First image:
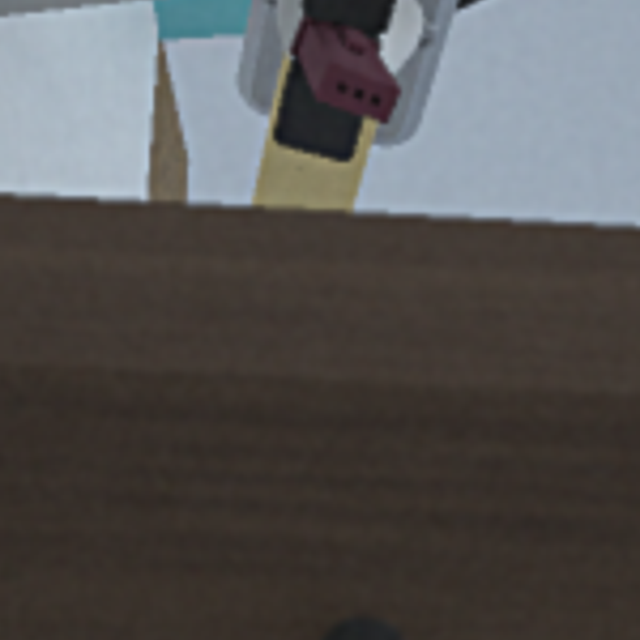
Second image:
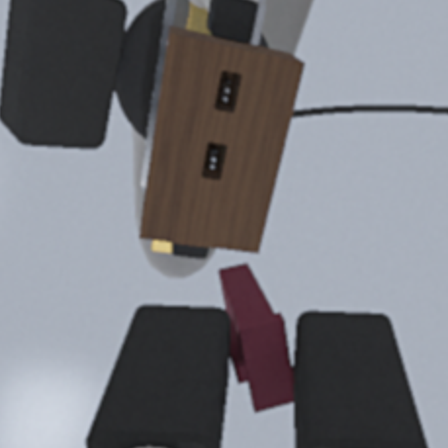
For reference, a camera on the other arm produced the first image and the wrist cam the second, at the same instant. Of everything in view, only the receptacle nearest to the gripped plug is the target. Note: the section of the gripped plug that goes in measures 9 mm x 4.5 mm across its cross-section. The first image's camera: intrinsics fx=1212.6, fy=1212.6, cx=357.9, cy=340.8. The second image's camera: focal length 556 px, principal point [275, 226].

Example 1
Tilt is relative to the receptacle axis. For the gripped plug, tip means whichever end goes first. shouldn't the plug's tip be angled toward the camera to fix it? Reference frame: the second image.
yes
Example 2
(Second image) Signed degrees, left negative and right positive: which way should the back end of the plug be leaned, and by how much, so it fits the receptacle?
-5°
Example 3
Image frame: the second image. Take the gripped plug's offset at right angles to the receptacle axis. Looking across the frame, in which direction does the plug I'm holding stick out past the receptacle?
To the left.
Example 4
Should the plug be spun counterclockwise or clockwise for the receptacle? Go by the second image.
Clockwise
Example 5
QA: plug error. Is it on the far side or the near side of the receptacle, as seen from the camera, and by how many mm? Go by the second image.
Near side, 1.7 mm
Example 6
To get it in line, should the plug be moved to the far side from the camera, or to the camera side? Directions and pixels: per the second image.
To the far side from the camera, 1.7 mm.
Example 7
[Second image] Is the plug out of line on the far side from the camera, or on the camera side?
On the camera side, 1.7 mm.
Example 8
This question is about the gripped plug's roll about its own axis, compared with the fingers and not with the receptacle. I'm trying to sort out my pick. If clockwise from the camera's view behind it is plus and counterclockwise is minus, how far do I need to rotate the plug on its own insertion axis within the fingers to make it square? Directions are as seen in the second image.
11°
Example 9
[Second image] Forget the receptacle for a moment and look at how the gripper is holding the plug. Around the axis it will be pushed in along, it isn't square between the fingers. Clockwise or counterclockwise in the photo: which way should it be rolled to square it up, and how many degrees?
clockwise, 11 degrees
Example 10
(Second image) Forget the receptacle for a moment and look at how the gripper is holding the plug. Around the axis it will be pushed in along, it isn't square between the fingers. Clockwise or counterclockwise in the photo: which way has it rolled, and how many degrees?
counterclockwise, 11 degrees
